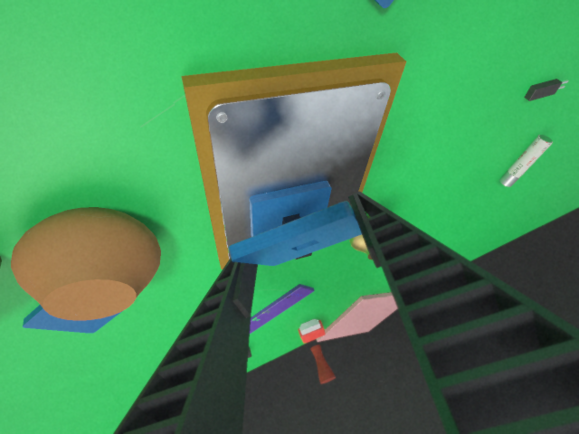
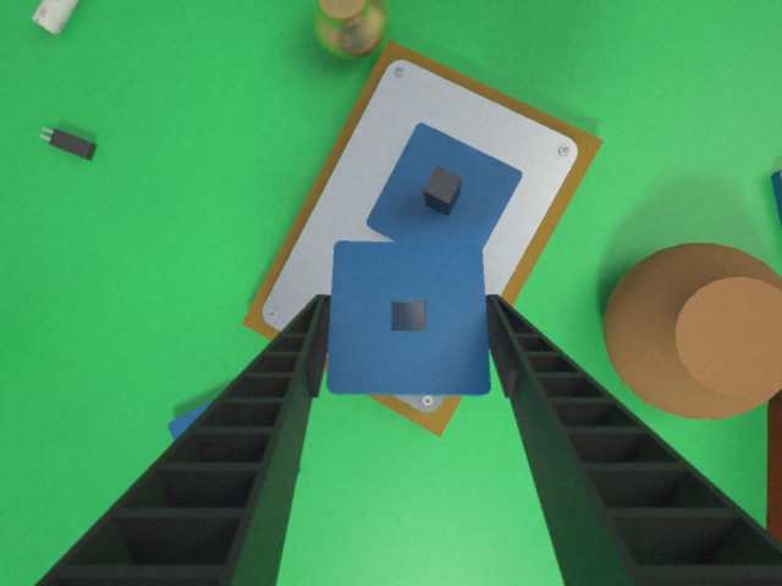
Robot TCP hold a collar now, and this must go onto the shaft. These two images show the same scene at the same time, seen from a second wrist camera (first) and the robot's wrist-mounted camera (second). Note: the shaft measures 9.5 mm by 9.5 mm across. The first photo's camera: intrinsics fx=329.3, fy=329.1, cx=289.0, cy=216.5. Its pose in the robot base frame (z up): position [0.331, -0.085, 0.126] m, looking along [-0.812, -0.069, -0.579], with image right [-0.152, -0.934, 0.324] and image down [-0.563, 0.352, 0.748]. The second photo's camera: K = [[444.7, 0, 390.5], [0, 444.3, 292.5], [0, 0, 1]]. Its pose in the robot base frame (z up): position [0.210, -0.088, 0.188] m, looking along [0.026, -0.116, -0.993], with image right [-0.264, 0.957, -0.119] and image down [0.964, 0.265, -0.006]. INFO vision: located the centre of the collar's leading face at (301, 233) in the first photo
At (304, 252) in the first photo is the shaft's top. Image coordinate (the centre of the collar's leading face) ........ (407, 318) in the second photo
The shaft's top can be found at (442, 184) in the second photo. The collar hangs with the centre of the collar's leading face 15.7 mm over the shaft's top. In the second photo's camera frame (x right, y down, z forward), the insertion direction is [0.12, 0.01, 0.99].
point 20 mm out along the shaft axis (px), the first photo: (318, 285)
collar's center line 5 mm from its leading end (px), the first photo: (305, 244)
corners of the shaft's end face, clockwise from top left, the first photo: (296, 250), (313, 245), (311, 255), (295, 259)
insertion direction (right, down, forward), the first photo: [-0.32, -0.75, 0.58]
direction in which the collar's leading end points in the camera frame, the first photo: [-0.30, -0.92, 0.27]
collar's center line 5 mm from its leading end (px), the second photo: (408, 314)
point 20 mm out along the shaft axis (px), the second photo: (442, 166)
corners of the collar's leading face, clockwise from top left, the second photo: (335, 247), (478, 251), (486, 396), (327, 394)
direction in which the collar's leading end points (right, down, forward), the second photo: [-0.04, 0.32, 0.95]
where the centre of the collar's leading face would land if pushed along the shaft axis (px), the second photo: (411, 316)
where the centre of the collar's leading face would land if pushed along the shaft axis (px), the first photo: (288, 204)
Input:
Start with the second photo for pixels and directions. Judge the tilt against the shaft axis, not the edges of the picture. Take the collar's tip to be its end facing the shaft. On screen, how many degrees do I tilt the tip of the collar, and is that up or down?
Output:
18°, up
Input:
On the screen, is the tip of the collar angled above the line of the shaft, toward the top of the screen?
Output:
No
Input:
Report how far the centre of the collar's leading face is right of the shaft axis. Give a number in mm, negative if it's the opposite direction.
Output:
-10.3
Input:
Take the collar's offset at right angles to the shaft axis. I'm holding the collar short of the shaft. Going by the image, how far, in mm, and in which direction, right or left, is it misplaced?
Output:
10.3 mm, left
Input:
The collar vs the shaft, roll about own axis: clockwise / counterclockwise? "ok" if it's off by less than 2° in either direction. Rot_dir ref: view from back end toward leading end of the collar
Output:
counterclockwise
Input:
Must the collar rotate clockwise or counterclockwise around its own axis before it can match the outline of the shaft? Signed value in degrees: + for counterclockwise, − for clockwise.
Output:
-28
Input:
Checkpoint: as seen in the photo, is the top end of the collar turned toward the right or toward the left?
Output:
right
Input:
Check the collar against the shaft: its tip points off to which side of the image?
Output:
Left
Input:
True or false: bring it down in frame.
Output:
False
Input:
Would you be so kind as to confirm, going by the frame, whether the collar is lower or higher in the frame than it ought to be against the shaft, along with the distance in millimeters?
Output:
Lower, 43.6 mm
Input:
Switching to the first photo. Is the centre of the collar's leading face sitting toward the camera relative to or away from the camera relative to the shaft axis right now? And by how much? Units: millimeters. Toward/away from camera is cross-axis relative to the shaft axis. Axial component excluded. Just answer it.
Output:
toward, 44.8 mm
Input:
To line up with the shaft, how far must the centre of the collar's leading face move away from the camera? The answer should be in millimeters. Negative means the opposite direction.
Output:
+44.8
